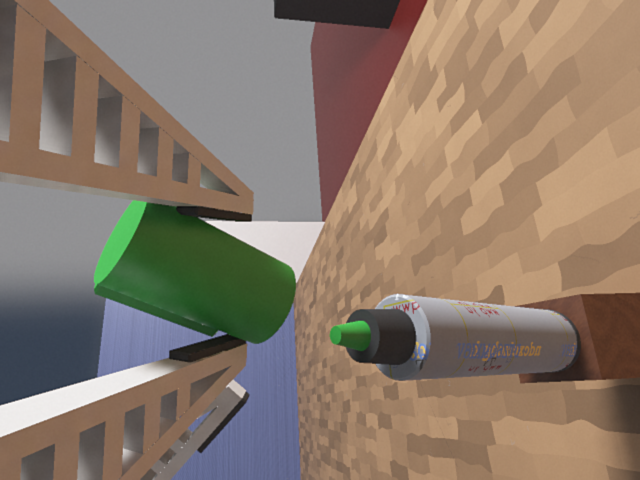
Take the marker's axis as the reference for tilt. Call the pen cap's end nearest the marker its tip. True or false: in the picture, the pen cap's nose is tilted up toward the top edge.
False
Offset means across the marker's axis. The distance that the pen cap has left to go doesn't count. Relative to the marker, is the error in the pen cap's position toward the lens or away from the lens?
Away from the lens
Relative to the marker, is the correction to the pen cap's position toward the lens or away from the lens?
Toward the lens
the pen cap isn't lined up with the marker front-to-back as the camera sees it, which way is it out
back, away from the camera
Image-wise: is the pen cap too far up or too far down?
Too far up
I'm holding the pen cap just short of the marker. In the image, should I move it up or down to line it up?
down
